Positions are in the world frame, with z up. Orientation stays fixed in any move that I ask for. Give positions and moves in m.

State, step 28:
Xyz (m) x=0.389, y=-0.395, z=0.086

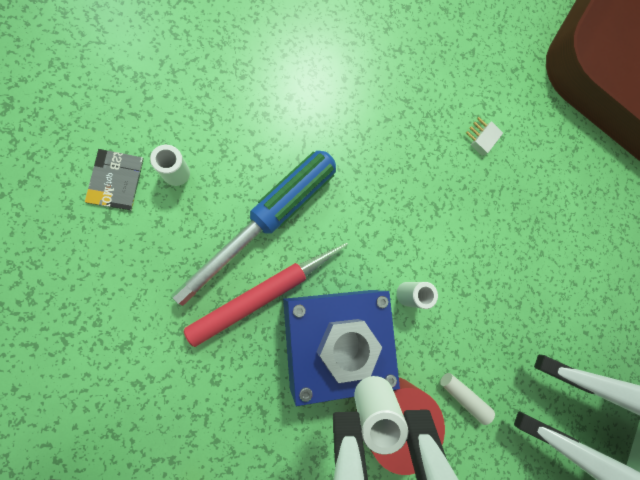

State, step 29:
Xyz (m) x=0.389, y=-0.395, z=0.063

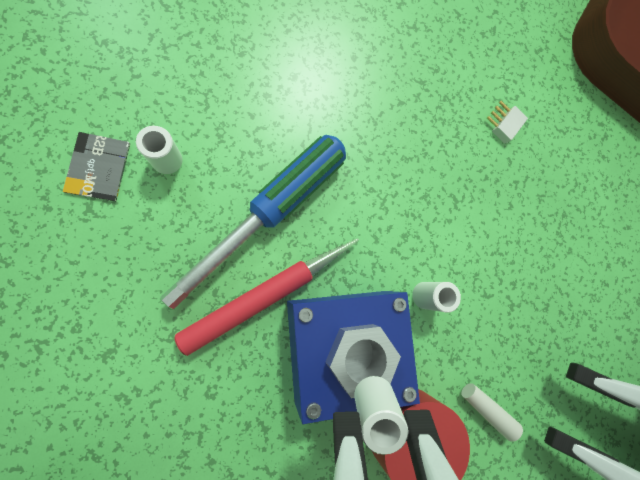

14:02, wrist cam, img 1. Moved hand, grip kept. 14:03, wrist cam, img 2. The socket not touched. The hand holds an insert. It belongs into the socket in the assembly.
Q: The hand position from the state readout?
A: x=0.389, y=-0.395, z=0.063
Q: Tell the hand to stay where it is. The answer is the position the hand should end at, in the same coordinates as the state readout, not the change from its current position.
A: x=0.389, y=-0.395, z=0.063
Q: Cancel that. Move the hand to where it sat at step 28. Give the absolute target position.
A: x=0.389, y=-0.395, z=0.086
